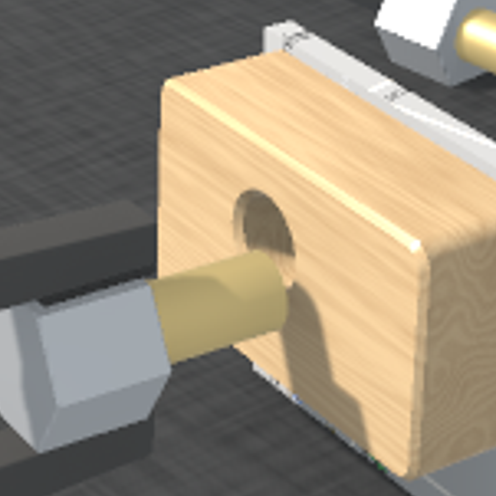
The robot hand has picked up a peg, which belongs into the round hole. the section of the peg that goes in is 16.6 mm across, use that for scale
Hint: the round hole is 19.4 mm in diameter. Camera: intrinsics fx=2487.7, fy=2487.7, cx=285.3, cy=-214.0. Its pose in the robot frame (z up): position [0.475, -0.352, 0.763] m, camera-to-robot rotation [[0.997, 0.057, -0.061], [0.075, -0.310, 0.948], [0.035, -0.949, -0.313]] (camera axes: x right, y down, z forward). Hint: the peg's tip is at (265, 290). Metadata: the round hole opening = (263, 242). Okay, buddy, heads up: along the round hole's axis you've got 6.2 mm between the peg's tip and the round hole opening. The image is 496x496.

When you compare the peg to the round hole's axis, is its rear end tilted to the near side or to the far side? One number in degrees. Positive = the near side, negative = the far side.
-1.7
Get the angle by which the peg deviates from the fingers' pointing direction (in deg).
1.3
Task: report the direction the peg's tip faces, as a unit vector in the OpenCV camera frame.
[0.83, -0.14, 0.53]
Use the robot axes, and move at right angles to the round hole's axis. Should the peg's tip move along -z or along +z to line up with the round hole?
+z
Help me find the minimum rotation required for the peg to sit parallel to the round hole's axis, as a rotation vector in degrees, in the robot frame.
[0, 0, 2]
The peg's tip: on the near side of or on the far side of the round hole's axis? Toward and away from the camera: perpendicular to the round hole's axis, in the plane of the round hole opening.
Near side
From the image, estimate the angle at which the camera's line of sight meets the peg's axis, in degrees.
60.8
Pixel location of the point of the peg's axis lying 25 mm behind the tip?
(158, 322)
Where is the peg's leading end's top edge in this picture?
(253, 250)
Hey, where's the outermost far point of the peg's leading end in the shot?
(246, 296)
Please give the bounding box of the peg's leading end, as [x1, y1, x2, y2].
[242, 250, 287, 331]
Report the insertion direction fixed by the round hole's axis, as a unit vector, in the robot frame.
[0.77, 0.64, 0.00]
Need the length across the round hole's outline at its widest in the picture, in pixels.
95
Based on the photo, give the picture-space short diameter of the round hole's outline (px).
49
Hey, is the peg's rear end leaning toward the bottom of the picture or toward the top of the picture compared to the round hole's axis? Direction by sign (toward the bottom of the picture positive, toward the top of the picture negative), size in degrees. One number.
-1.2
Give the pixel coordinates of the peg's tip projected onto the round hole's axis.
(238, 250)
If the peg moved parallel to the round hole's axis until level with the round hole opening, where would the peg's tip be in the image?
(290, 282)
